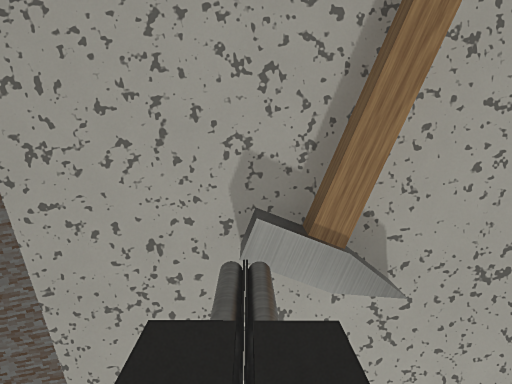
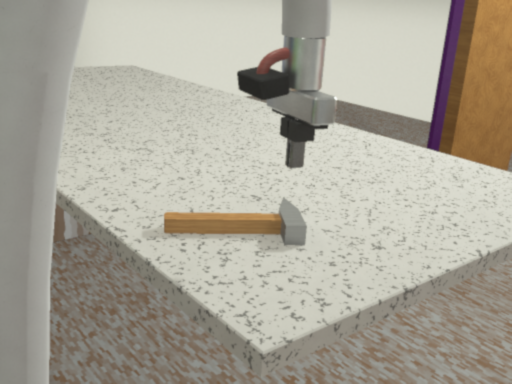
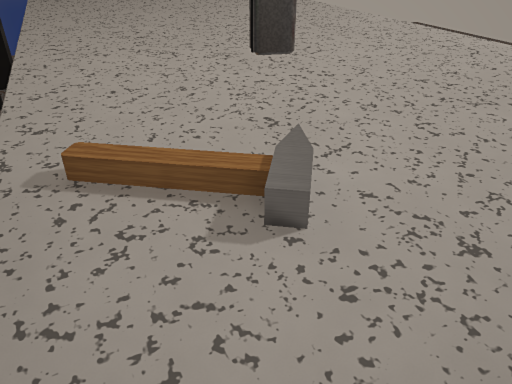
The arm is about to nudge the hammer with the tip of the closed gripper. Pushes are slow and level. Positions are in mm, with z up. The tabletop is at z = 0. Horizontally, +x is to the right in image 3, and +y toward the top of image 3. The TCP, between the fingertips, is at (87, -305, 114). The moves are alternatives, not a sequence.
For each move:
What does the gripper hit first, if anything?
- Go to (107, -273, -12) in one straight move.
The hammer
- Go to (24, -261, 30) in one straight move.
Nothing
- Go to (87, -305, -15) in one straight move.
The hammer
